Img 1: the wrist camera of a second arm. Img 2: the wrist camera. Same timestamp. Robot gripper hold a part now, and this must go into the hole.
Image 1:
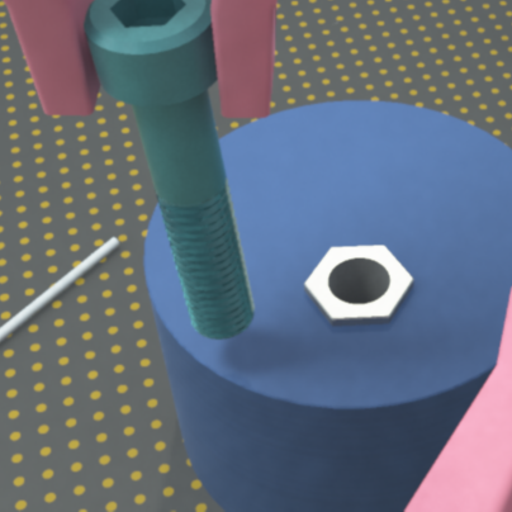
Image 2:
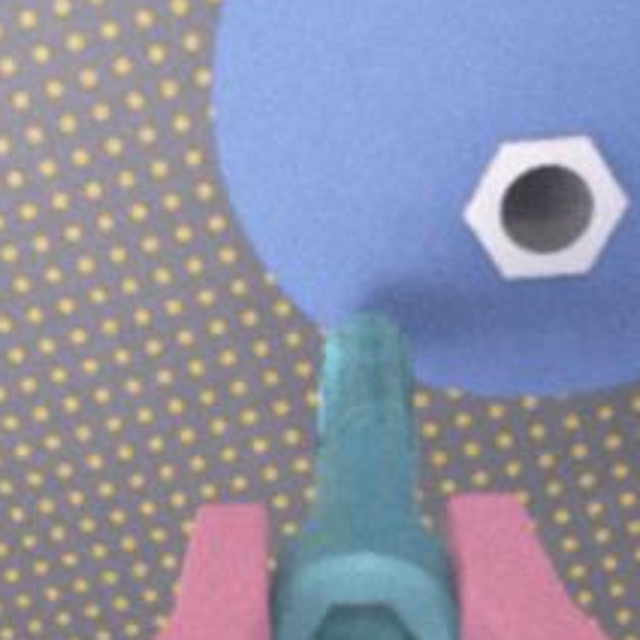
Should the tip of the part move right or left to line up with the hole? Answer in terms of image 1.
right
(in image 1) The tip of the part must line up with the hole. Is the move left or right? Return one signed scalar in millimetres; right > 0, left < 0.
35
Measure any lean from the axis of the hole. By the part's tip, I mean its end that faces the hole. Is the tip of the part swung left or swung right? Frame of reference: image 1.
It's swung right.
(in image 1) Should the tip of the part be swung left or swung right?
It should be swung left.
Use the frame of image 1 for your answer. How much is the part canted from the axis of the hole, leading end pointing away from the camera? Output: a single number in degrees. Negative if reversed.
0
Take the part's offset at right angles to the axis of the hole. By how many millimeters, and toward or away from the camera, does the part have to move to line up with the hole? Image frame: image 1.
17 mm away from the camera.
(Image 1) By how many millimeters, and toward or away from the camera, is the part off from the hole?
17 mm toward the camera.
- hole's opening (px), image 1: (359, 280)
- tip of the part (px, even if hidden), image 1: (223, 315)
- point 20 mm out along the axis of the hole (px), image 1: (357, 229)
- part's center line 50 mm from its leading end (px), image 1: (188, 171)
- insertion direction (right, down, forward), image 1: [-0.05, 0.70, 0.71]
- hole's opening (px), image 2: (546, 209)
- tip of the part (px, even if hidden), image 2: (367, 350)
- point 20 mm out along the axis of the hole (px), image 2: (564, 244)
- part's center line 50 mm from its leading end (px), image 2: (366, 480)
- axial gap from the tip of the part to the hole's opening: 12 mm
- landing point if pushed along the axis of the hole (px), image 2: (365, 326)
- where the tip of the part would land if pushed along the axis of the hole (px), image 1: (228, 345)
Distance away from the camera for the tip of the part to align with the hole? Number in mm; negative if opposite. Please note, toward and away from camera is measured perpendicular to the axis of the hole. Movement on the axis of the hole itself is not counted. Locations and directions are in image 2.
-12
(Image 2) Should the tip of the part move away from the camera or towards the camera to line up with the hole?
towards
